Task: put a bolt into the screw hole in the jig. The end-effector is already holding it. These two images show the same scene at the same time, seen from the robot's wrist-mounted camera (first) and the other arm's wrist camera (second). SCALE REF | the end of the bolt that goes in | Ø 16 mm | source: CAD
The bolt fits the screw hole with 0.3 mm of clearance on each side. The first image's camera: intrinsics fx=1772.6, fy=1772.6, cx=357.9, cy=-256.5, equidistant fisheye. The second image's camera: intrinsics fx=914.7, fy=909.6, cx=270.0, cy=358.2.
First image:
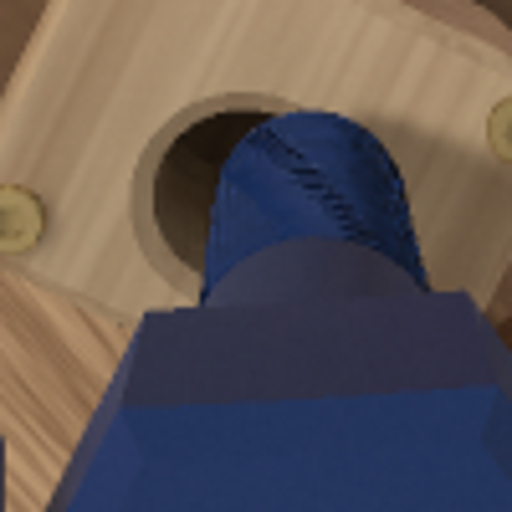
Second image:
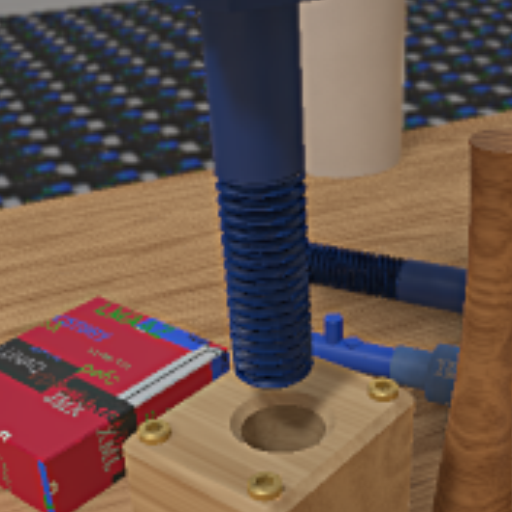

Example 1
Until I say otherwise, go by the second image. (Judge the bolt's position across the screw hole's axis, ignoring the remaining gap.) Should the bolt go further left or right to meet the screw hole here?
right

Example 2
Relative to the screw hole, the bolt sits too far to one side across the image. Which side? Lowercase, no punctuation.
left

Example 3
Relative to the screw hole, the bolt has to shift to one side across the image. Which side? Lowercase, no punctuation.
right

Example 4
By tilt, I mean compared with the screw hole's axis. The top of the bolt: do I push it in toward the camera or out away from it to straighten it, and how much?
Out away from the camera, 2 degrees

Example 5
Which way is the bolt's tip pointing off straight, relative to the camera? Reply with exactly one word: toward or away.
away

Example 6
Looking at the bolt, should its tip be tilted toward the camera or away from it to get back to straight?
toward

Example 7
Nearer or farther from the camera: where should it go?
nearer

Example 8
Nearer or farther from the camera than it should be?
farther

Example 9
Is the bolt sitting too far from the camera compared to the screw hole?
Yes
